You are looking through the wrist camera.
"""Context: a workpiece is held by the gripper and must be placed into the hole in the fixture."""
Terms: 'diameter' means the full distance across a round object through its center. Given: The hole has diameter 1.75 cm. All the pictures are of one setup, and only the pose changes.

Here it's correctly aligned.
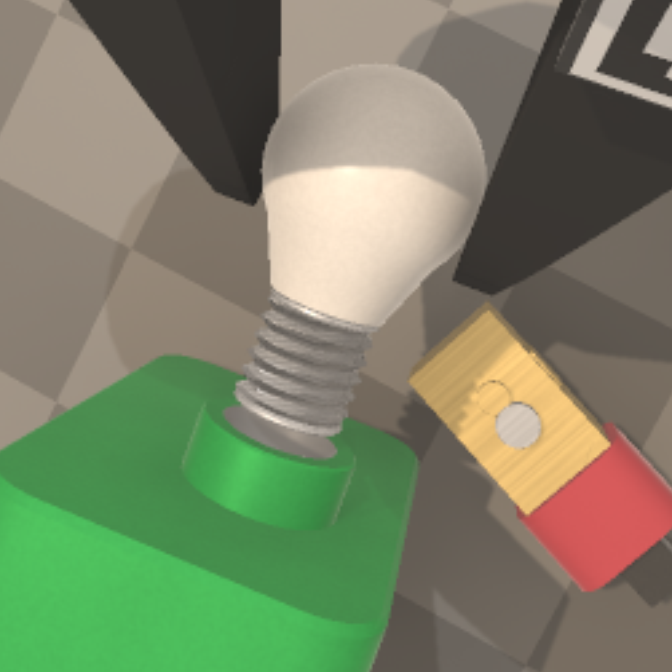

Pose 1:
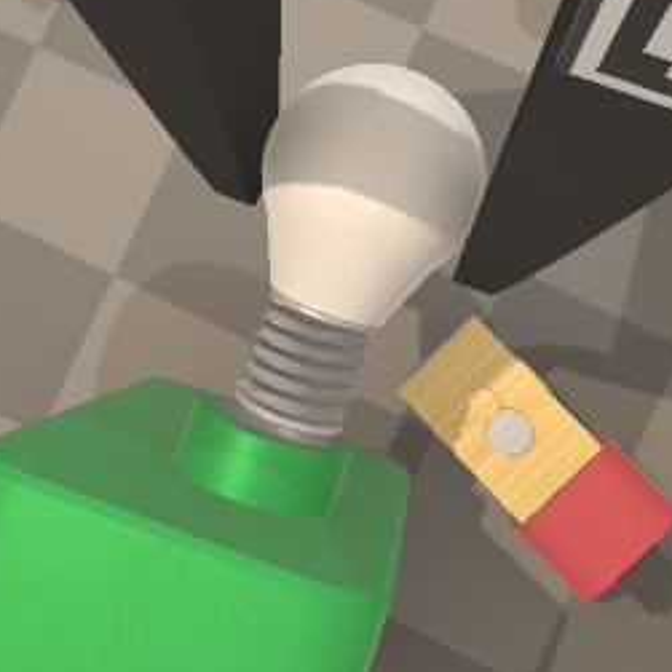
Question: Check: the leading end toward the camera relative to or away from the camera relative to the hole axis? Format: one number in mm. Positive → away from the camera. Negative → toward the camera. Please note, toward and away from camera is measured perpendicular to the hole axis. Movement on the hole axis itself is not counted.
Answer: 1.1
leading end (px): (286, 413)
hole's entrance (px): (274, 423)
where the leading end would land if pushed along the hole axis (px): (283, 424)
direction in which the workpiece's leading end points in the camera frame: [-0.34, 0.94, 0.06]

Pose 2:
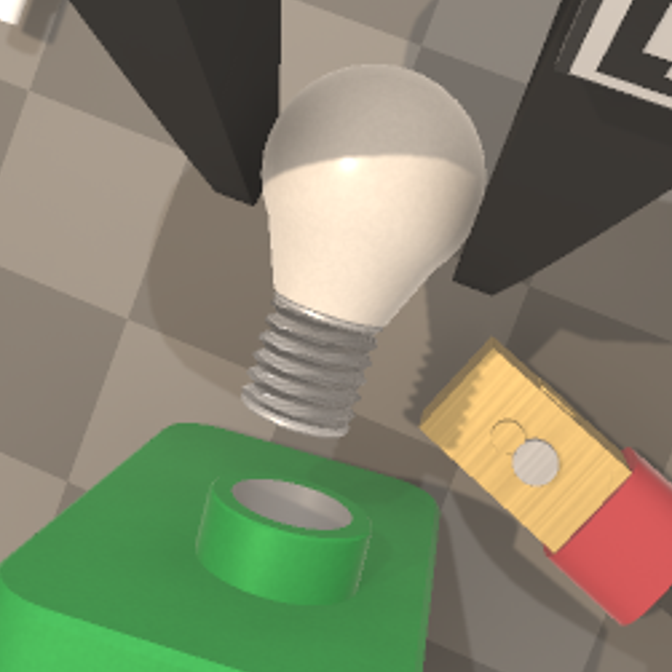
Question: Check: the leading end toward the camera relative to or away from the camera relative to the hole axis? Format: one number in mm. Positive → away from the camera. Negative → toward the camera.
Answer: 3.8
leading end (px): (293, 415)
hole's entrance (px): (292, 503)
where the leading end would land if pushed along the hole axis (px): (275, 489)
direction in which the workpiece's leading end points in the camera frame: [-0.31, 0.95, 0.06]

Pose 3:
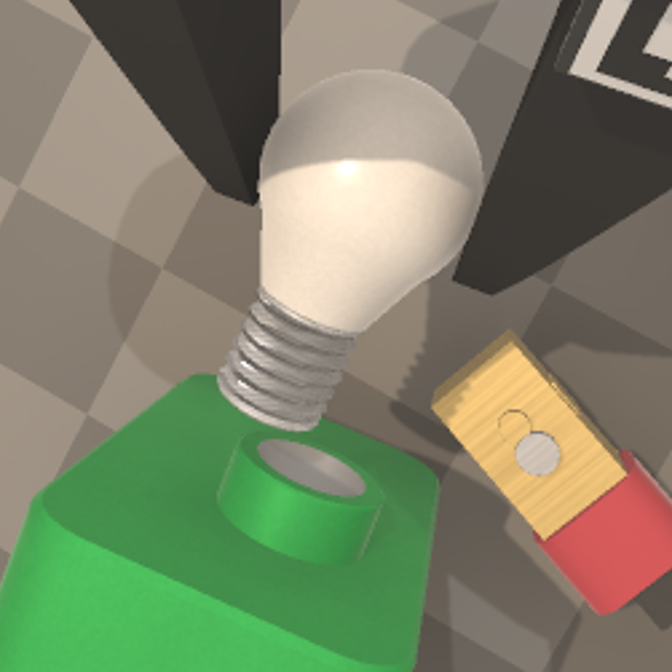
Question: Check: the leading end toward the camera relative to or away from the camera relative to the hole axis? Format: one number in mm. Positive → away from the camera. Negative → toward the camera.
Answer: -2.5
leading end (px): (266, 402)
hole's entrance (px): (311, 467)
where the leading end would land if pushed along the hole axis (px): (249, 447)
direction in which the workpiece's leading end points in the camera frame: [-0.41, 0.89, 0.19]

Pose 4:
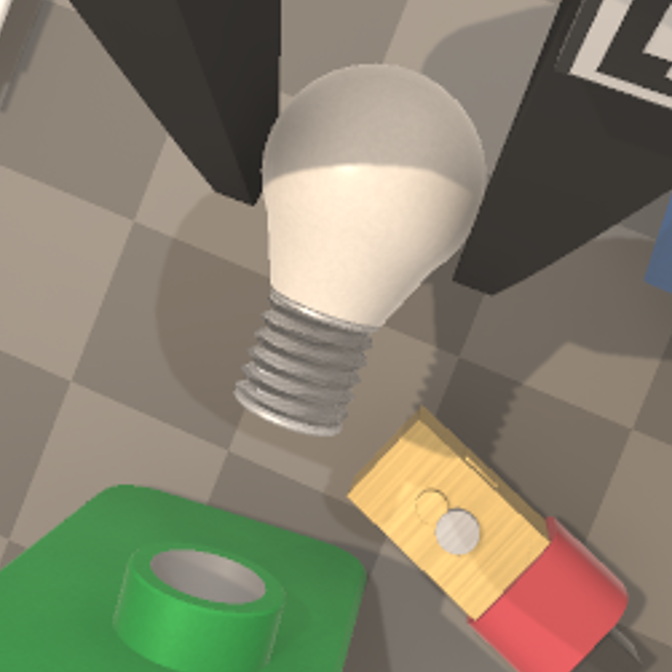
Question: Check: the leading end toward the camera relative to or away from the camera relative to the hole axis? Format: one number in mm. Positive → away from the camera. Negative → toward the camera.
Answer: -2.1
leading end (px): (286, 413)
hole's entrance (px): (208, 575)
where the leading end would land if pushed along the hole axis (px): (239, 589)
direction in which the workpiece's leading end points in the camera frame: [-0.34, 0.94, 0.06]

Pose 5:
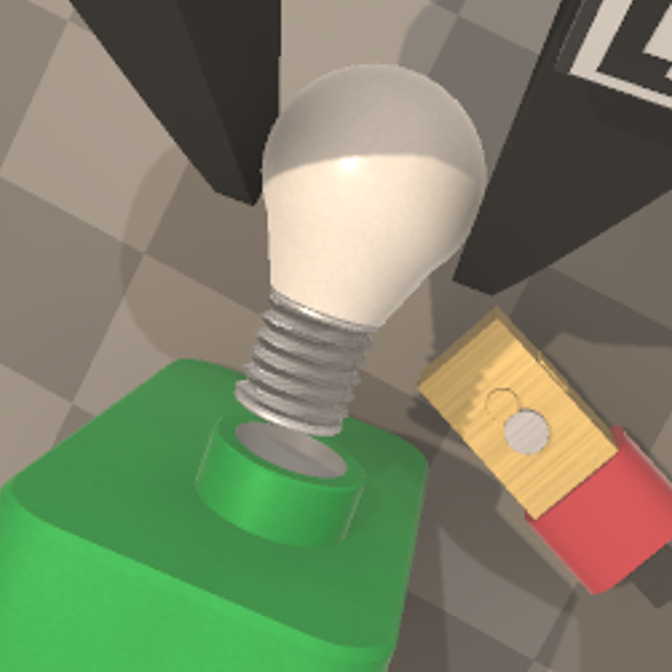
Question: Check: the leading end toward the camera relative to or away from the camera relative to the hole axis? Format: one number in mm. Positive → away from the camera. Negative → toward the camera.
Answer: -2.9
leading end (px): (286, 413)
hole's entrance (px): (291, 448)
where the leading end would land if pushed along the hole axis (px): (273, 449)
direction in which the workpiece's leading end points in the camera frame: [-0.34, 0.94, 0.06]

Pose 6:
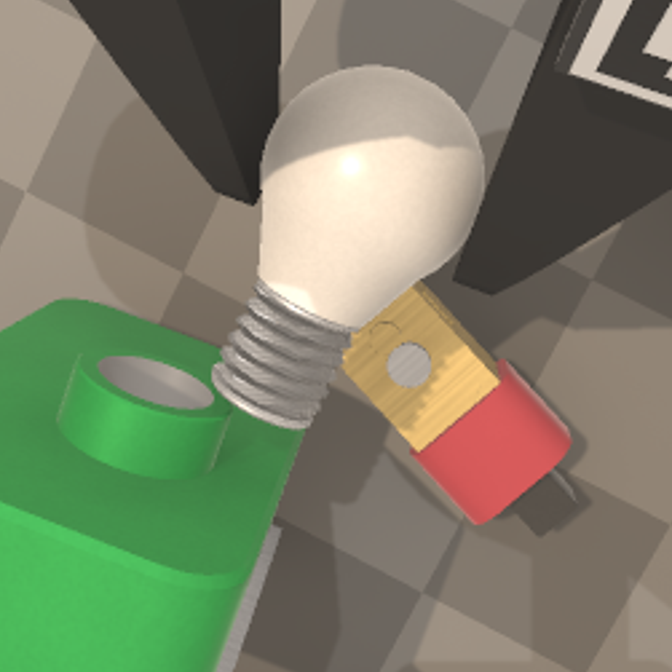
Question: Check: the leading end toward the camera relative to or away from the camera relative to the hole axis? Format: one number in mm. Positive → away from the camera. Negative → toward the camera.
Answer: 1.4
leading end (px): (260, 400)
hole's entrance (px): (156, 381)
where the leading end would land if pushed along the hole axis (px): (255, 412)
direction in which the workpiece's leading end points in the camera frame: [-0.44, 0.89, 0.11]

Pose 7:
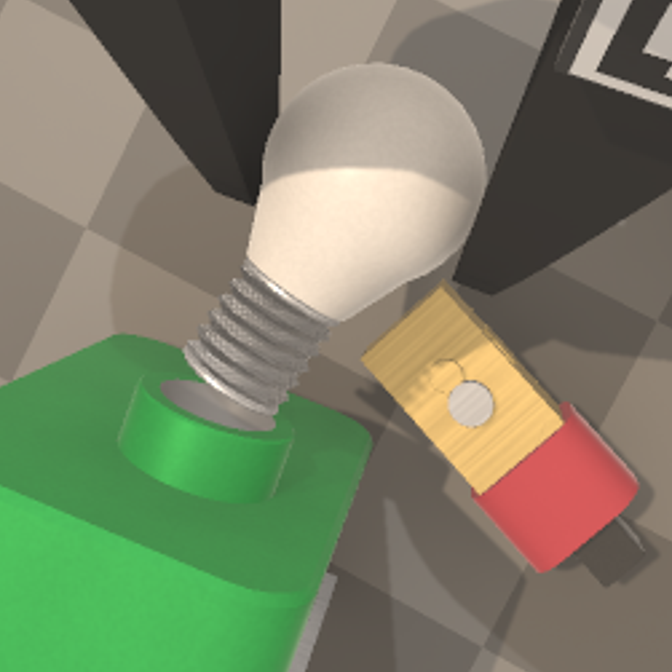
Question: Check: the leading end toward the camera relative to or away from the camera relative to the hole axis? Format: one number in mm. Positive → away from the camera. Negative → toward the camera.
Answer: 2.1
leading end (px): (229, 382)
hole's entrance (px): (218, 404)
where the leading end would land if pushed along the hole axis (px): (222, 401)
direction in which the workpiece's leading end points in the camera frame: [-0.57, 0.82, 0.05]
